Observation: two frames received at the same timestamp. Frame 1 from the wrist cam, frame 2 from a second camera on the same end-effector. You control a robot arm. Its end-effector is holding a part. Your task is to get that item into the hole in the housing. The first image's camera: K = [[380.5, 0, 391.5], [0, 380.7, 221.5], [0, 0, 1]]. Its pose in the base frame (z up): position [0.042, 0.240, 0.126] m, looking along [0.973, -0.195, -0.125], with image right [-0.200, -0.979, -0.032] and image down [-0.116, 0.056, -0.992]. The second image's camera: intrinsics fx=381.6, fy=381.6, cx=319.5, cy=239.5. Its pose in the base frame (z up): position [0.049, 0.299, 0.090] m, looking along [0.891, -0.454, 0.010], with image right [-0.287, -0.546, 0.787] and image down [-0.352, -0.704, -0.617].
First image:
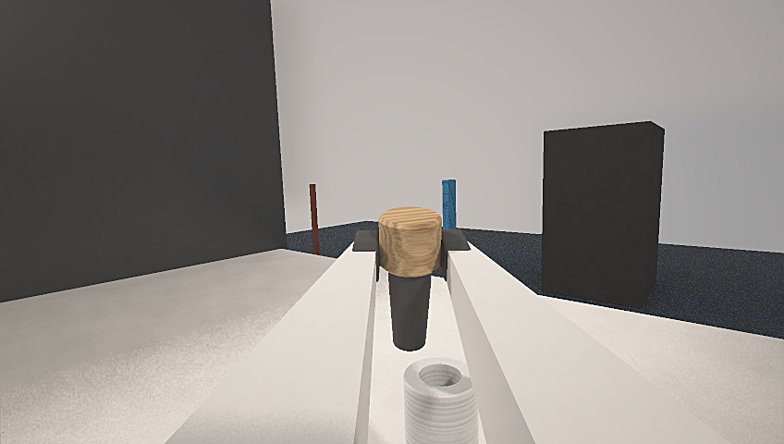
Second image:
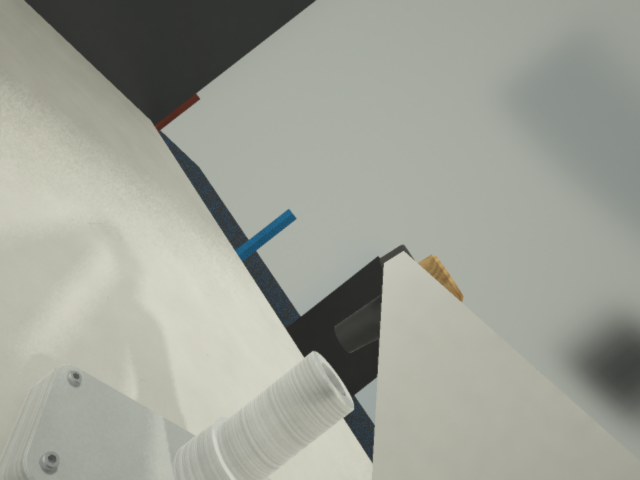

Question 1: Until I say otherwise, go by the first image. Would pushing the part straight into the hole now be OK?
No. Tilt the part's tail end 2.2° to the left and 12.1° further from the camera, pivoting on its tip. Shift the part 9.0 mm to the right. Then guide it straight in.
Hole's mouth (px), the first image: [440, 374]
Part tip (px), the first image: [409, 340]
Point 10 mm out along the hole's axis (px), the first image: [439, 343]
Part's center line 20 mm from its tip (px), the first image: [409, 281]
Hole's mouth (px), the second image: [333, 378]
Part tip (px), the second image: [342, 339]
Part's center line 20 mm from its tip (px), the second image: [394, 308]
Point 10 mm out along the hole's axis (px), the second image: [357, 360]
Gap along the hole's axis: 10.6 mm
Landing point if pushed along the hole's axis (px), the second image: [317, 359]
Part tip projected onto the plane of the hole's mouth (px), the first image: [410, 374]
